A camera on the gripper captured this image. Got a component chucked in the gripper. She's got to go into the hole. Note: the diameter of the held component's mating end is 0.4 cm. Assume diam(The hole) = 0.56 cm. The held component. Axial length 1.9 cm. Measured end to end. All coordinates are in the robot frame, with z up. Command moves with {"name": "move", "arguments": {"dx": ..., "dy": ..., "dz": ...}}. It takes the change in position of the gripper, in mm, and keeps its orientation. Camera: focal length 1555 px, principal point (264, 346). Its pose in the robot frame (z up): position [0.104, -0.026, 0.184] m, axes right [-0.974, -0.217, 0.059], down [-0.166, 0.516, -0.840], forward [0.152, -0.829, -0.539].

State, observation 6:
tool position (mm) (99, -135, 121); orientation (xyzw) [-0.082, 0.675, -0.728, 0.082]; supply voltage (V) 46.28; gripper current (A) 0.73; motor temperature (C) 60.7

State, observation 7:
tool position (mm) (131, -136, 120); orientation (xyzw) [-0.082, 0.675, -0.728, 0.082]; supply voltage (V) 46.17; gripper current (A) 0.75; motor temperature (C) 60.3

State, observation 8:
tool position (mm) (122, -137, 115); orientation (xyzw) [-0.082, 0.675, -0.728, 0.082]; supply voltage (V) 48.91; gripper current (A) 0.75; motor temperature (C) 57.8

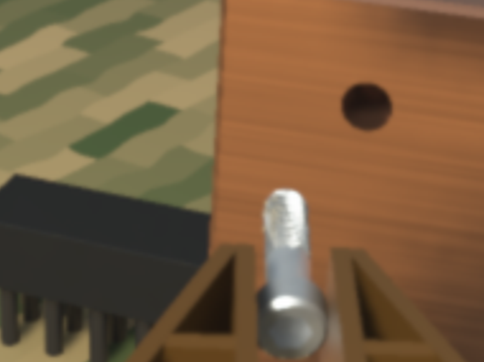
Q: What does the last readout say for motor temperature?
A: 57.8 C
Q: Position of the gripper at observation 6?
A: (99, -135, 121)
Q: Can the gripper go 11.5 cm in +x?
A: {"name": "move", "arguments": {"dx": 115, "dy": 0, "dz": 0}}
